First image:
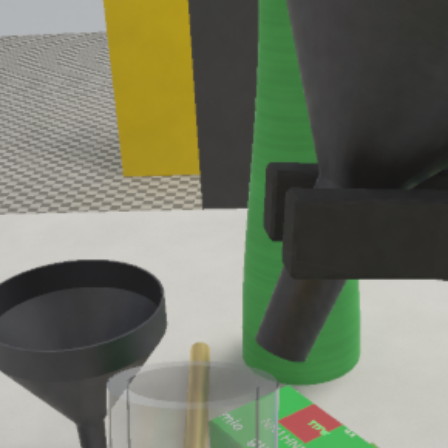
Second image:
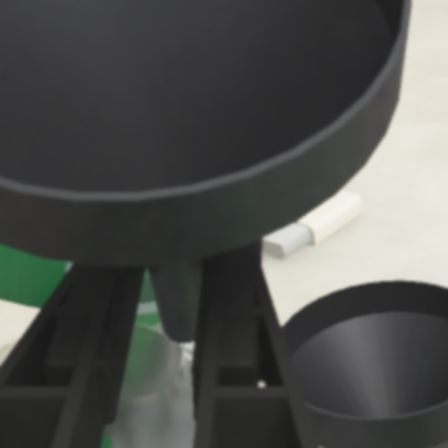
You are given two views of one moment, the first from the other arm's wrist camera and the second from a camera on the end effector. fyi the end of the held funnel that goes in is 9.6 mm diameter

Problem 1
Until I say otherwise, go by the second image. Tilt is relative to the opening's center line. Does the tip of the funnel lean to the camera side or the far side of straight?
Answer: It leans to the far side, by 21°.

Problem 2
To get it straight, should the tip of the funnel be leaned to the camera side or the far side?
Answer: Lean it 21° to the camera side.

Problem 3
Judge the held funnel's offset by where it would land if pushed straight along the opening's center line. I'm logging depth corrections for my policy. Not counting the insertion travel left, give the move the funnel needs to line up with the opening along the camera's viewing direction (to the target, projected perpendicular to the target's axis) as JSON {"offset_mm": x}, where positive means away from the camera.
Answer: {"offset_mm": 13.2}

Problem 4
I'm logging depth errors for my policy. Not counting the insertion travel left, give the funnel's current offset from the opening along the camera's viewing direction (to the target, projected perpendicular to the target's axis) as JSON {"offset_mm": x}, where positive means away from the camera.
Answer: {"offset_mm": -13.2}

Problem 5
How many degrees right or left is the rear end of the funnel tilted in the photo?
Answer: 9° left.

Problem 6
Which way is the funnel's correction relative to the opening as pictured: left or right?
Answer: Left
